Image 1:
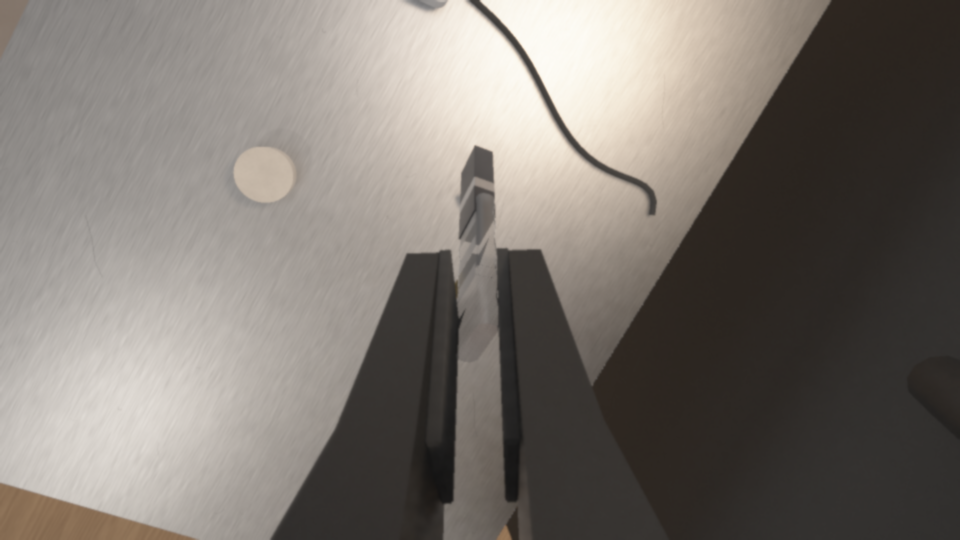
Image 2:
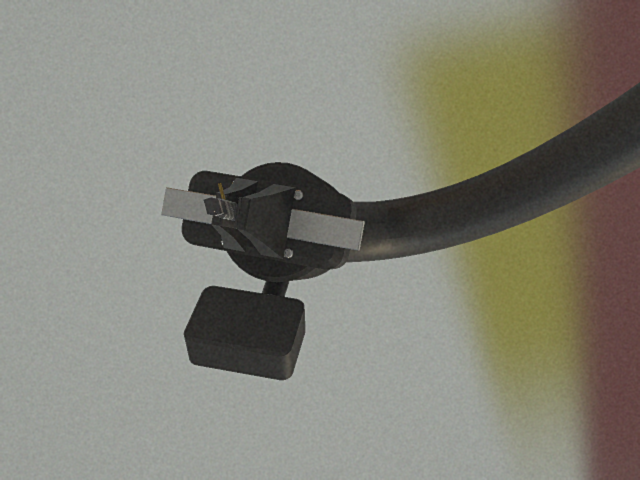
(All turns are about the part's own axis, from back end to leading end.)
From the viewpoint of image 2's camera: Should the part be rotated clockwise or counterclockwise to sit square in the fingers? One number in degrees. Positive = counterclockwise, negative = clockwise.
-26
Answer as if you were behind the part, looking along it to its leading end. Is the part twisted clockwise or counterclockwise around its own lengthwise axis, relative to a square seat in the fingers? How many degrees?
26° clockwise
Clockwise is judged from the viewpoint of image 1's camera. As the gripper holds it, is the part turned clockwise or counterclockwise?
clockwise
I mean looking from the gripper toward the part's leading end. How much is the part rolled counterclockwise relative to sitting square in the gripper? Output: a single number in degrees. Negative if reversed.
-26
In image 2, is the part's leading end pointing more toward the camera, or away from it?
toward
